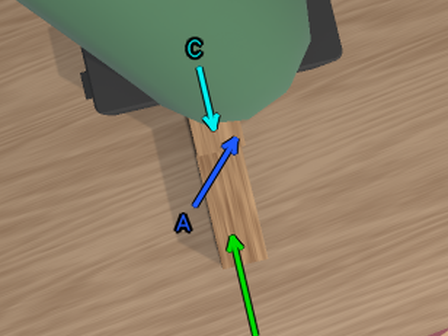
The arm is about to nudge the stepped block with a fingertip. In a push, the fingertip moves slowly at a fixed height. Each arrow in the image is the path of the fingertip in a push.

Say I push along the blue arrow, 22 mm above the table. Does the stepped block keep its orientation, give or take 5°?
Yes.
